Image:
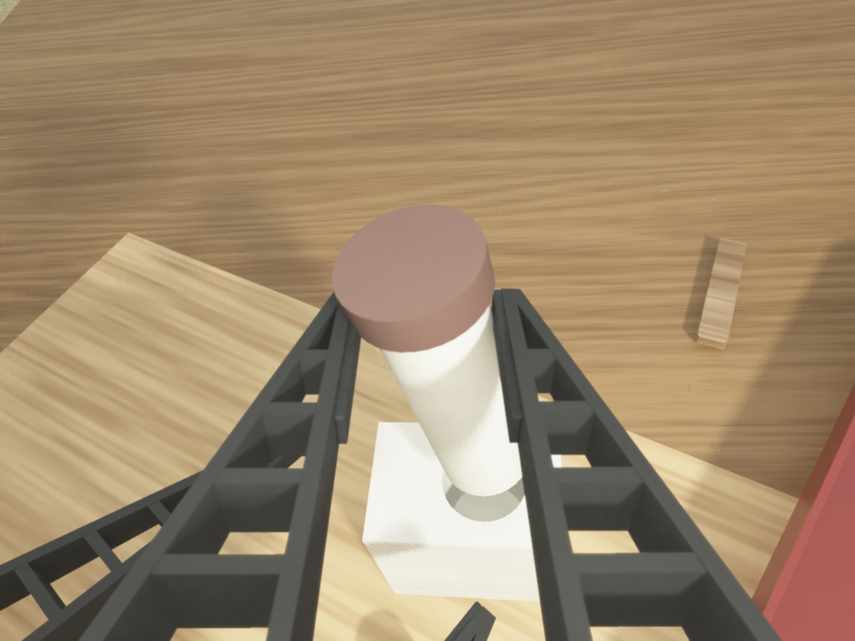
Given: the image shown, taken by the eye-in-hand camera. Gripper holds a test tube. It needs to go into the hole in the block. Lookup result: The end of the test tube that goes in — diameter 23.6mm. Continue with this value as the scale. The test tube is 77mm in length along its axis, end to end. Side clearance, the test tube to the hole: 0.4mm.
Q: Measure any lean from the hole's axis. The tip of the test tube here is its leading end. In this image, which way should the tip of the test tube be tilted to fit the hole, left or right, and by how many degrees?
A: Left, 8 degrees

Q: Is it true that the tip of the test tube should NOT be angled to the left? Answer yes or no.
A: no

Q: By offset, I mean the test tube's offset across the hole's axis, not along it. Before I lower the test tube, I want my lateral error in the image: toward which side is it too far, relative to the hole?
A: The right.

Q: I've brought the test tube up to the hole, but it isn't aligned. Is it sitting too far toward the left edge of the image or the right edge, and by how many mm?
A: The right edge, 1.3 mm

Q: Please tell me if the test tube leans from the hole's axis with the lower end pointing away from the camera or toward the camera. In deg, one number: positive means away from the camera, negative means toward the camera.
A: -3

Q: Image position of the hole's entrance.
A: [483, 479]

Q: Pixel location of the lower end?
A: [486, 455]

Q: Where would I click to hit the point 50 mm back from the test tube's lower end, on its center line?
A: [442, 346]

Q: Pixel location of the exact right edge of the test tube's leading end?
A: [525, 449]

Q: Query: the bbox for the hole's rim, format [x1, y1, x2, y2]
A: [441, 441, 526, 521]

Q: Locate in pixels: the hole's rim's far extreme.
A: [480, 441]

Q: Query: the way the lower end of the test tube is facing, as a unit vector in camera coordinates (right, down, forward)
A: [0.25, 0.62, 0.74]

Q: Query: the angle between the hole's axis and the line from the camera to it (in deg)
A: 23°

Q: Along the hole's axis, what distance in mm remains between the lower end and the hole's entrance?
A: 15.4 mm

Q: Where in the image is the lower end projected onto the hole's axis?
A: [481, 457]

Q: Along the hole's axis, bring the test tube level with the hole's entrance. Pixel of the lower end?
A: [488, 478]
